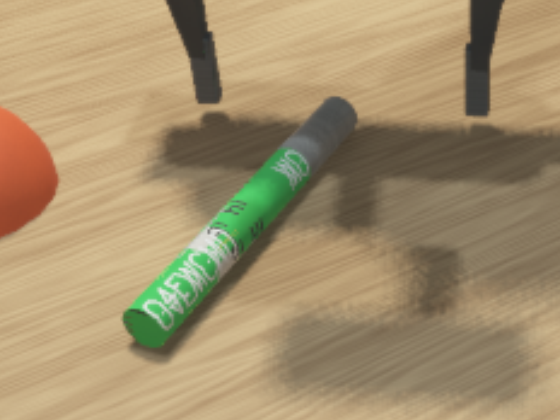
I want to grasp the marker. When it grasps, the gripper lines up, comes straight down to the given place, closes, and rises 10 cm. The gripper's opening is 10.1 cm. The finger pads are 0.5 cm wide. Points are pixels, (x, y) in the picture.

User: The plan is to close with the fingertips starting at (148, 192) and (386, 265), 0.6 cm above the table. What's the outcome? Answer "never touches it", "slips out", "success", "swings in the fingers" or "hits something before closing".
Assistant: success
